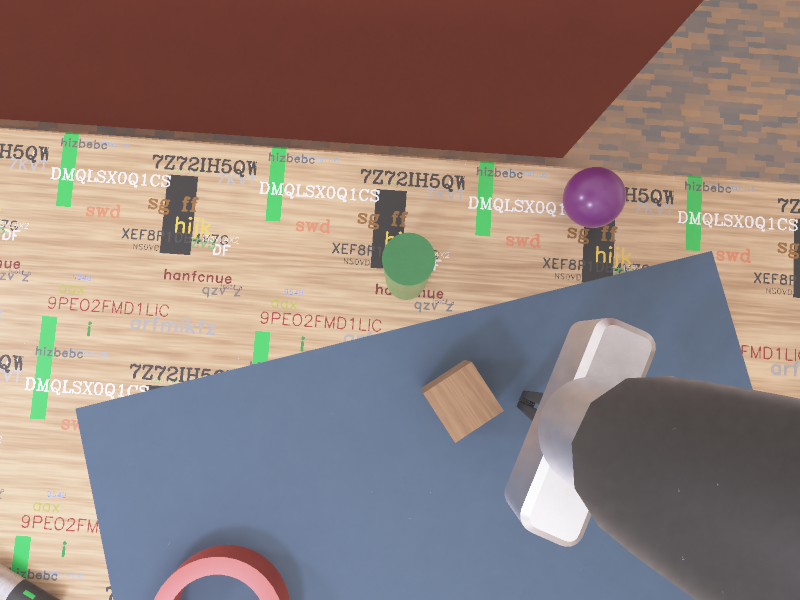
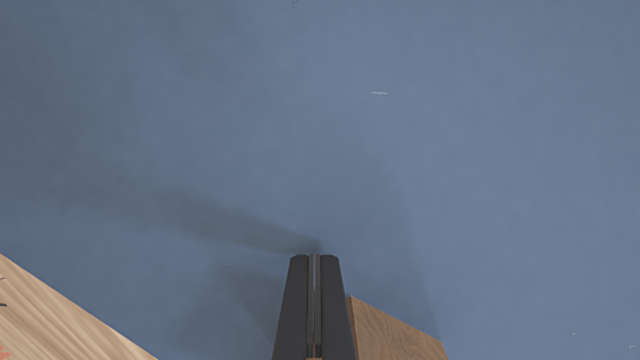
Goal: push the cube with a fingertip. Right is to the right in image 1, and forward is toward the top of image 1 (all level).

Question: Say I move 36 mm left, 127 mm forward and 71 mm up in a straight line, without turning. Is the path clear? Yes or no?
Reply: Yes
